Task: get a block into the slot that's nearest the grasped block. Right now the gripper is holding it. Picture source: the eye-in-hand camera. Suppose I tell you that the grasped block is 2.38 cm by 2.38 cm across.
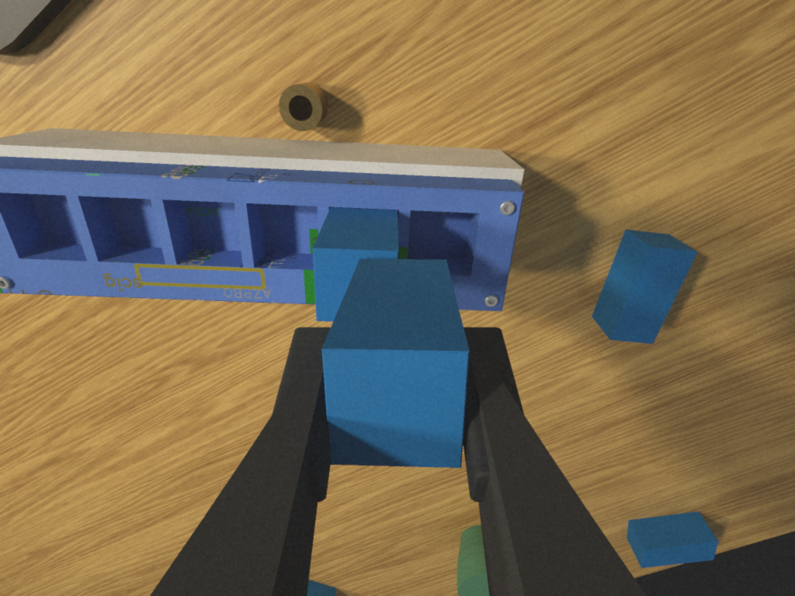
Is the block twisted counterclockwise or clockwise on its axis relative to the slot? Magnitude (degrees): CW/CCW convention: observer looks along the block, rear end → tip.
3° counterclockwise
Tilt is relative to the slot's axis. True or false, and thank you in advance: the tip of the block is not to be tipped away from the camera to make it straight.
True
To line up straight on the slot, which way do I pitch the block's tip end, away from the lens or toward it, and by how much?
Toward the lens, 8°
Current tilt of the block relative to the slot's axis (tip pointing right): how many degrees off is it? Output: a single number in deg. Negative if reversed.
1
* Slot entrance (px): (441, 244)
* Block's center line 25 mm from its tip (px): (400, 338)
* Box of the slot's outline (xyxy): [406, 210, 479, 276]
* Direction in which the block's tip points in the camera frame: [0.03, -0.37, 0.93]
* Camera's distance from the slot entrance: 16.1 cm
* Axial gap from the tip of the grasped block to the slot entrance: 41.0 mm
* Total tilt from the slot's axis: 8°
